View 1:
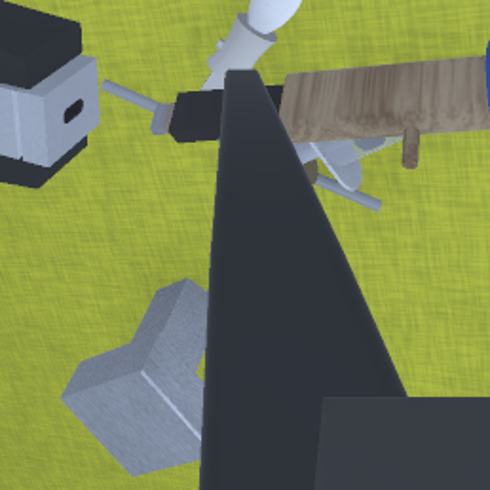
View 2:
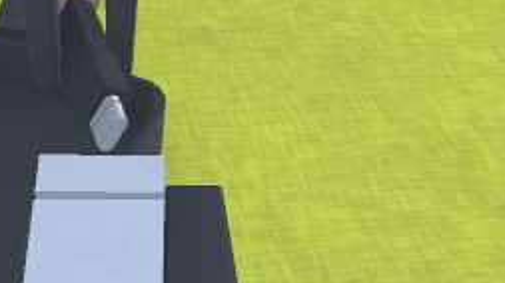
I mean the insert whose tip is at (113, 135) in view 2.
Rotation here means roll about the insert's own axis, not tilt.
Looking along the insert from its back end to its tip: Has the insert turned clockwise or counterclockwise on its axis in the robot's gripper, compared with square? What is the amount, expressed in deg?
counterclockwise, 31°

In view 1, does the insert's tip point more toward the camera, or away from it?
away

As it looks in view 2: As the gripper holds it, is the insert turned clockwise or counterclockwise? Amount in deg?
clockwise, 31°

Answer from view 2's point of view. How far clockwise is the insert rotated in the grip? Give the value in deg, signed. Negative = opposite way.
31
